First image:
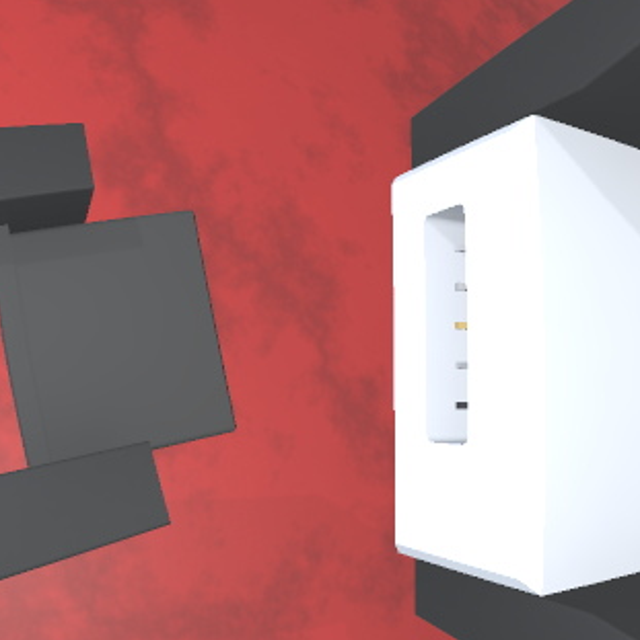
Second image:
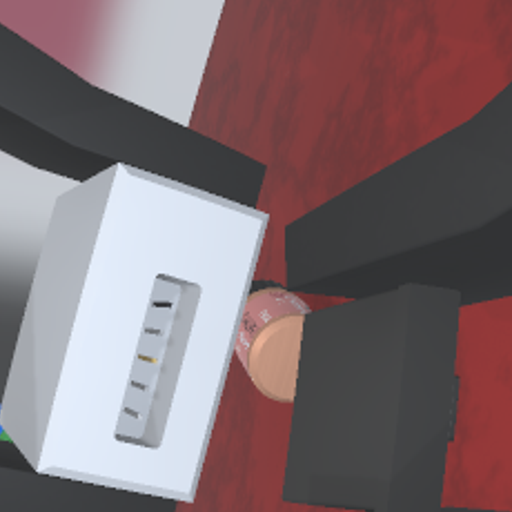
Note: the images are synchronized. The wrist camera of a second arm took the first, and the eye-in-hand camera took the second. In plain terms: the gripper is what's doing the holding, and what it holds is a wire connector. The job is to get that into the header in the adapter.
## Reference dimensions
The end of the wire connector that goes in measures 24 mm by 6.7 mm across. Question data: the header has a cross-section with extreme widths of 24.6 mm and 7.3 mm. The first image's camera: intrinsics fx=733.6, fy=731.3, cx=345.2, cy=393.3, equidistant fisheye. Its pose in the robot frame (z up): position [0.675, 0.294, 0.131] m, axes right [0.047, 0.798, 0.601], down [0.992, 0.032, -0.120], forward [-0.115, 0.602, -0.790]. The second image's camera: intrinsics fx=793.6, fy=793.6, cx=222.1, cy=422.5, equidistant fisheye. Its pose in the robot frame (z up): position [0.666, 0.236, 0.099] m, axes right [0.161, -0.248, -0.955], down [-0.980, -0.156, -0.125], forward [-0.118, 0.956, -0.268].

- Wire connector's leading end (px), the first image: [206, 322]
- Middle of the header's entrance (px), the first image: [445, 324]
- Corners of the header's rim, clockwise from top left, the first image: [423, 217], [464, 202], [468, 445], [426, 441]
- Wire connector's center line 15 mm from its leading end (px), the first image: [70, 347]
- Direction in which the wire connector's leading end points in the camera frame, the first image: [0.86, -0.19, 0.46]
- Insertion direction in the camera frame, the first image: [0.88, 0.00, 0.48]
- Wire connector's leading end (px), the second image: [314, 409]
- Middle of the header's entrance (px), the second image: [158, 361]
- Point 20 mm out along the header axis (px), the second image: [210, 376]
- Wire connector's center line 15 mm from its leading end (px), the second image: [387, 403]
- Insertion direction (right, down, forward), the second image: [-0.39, -0.16, 0.91]
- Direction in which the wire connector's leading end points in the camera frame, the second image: [-0.44, 0.03, 0.90]
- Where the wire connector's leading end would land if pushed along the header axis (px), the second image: [245, 389]
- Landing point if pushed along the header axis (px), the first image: [374, 330]

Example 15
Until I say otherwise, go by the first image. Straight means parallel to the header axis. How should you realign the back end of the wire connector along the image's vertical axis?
Tilt it up

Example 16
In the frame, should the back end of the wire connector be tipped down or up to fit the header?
up

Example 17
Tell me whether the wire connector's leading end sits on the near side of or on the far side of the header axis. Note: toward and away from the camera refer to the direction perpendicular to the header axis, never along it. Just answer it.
Far side

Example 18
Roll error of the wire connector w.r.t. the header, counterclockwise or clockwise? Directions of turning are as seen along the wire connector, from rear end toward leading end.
Counterclockwise

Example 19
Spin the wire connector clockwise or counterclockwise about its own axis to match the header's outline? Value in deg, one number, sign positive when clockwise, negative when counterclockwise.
+3

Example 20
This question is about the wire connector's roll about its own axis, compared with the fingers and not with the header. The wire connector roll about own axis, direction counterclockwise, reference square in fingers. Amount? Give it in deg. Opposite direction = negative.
-9

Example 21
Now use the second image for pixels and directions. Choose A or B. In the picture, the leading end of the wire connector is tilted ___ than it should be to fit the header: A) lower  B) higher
A
